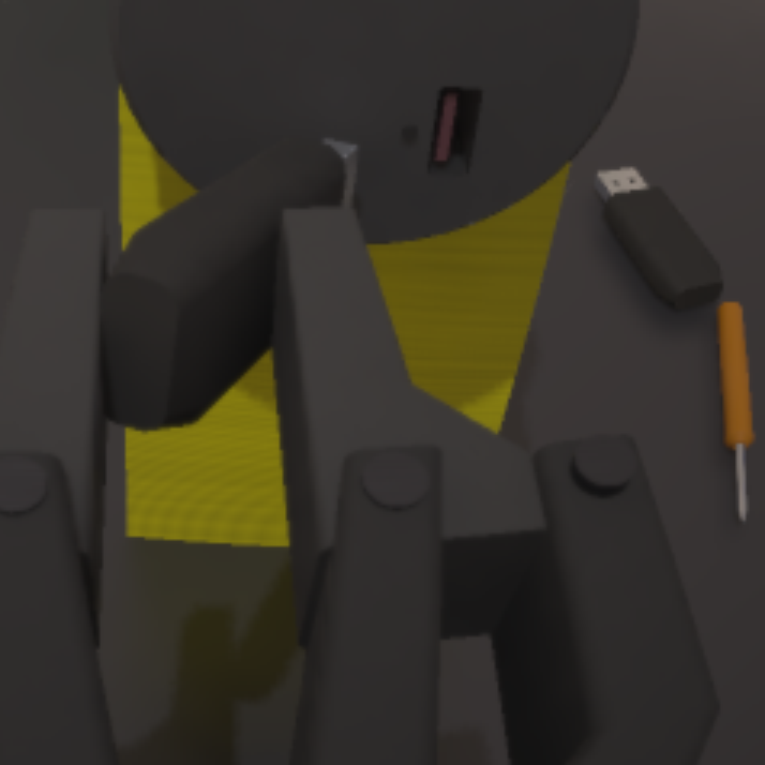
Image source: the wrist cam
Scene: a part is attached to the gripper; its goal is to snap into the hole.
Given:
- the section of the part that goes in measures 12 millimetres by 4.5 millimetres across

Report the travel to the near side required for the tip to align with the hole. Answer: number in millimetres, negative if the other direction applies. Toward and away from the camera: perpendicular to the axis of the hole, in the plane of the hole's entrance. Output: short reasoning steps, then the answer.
Tip at (335, 190), hole at (454, 132)
Gap along the axis ≈ 4.4 mm
Pushed straight in, it lands at (334, 168)
Its miss has a component of 18.8 px to the far side
Scale that way ≈ 6.73 px/mm
Offset = 18.8 / 6.73 = 2.8 mm
Final answer: 2.8

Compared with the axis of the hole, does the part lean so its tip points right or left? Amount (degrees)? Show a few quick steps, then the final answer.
Tip at (335, 190)
50 mm back along its center line: (140, 349)
If it were straight, that would be at (345, 539)
The difference has a component of 172.2 px left
At about 12.14 px/mm, that's 172.2 / 12.14 = 14.2 mm
Its rear end leans asin(14.2 / 50) = 16° that way, so its tip points right
Final answer: 16 degrees right

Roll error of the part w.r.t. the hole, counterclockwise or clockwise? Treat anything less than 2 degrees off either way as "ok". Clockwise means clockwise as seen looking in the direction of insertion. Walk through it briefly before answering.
Across its tip, its midline runs from (317, 186) to (353, 194)
Matched to the hole, that would run from (317, 186) to (353, 194)
So it's rolled about 0°
Final answer: ok

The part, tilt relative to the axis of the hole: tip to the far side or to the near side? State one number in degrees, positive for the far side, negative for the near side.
24
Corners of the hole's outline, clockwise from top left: (439, 86), (483, 88), (468, 176), (426, 175)
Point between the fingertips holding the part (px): (192, 277)
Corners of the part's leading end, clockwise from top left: (324, 137), (360, 145), (346, 241), (310, 232)
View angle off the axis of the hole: 35 degrees
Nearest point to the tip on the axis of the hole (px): (458, 154)
